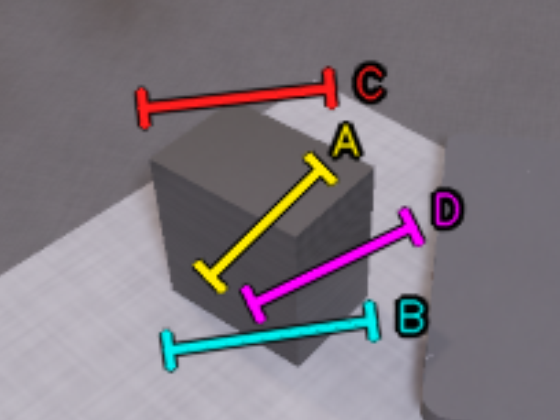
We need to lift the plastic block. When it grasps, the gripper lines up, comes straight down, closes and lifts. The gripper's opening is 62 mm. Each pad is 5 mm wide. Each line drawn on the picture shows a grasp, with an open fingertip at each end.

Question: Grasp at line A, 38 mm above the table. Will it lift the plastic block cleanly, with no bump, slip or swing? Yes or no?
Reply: Yes
